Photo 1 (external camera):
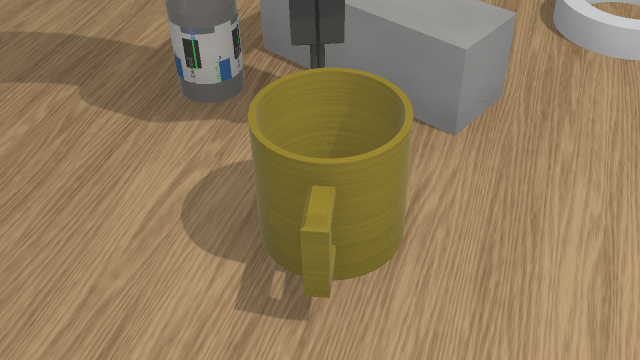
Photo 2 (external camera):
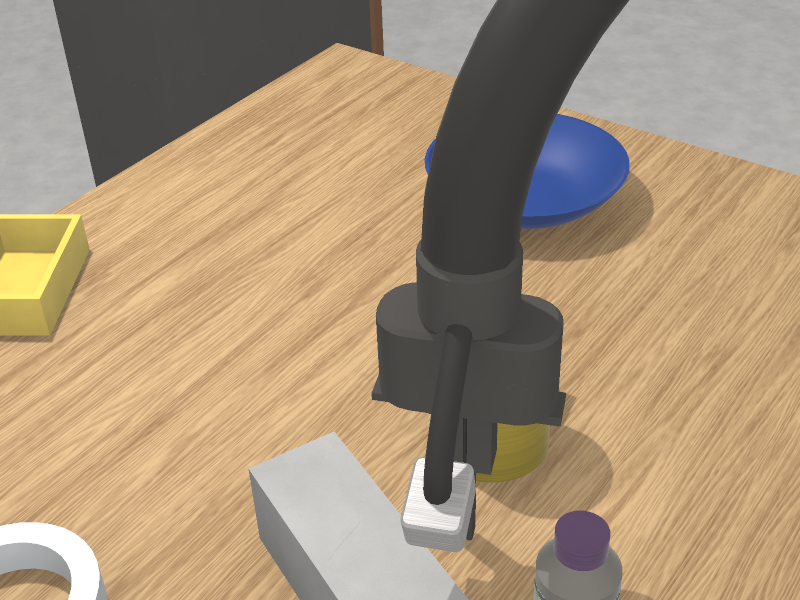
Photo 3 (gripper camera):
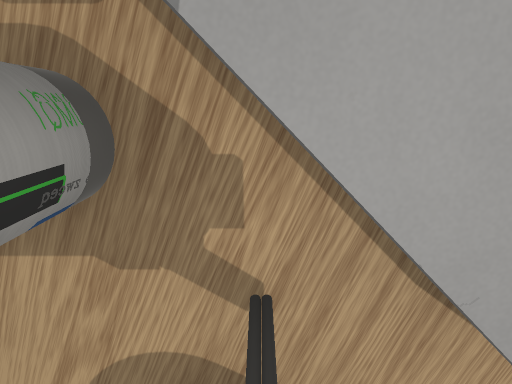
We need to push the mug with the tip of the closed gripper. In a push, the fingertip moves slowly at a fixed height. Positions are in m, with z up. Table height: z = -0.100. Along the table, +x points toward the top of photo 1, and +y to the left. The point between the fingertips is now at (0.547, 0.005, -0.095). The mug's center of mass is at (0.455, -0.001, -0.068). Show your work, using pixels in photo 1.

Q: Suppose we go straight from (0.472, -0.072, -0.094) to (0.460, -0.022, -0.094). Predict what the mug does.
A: Center of mass: (330, 189)
Path: (459, 202) to (368, 219)
The line of the push goes through the center of mass.
That leaves almost no lever to turn it.
Answer: It slides along with almost no turn.
